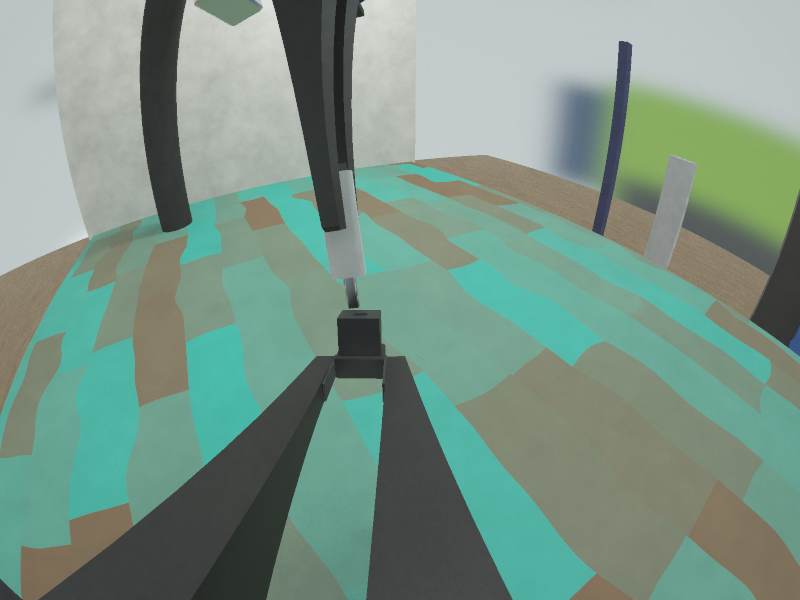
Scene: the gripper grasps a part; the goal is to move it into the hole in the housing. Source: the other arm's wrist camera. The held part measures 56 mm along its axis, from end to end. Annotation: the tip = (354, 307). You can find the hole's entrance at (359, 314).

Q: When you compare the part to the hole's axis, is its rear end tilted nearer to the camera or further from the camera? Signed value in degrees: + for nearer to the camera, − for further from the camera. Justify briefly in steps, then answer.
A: If it were straight, the part would be seen about 78° from end-on
It's seen about 74° from end-on
Its rear end leans 78 - 74 = 4° nearer to the camera, so its tip points further from the camera
=> +4

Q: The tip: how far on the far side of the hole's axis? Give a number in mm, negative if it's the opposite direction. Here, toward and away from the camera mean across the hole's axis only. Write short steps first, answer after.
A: Tip at (354, 307), hole at (359, 314)
Gap along the axis ≈ 0.5 mm
Pushed straight in, it lands at (354, 308)
Its miss has a component of 5.8 px further from the camera
Scale that way ≈ 0.55 px/mm
Offset = 5.8 / 0.55 = 10.5 mm
=> +10.5

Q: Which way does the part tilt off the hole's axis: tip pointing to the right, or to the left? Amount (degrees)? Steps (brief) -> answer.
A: Tip at (354, 307)
30 mm back along its center line: (342, 236)
If it were straight, that would be at (352, 235)
The difference has a component of 9.5 px to the left
At about 2.47 px/mm, that's 9.5 / 2.47 = 3.8 mm
Its rear end leans asin(3.8 / 30) = 7° that way, so its tip points to the right
=> 7° right
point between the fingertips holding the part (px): (342, 228)
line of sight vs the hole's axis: 77°
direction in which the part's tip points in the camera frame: [0.12, 0.95, 0.28]
